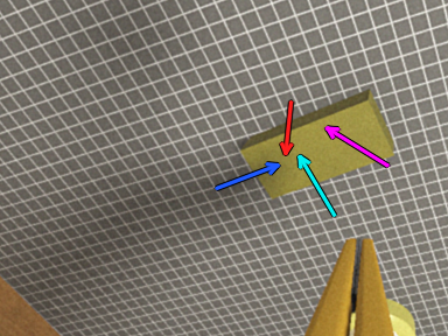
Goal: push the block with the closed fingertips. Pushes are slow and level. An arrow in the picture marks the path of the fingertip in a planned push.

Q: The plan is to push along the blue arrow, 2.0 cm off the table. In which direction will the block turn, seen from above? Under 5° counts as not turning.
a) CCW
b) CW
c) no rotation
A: c
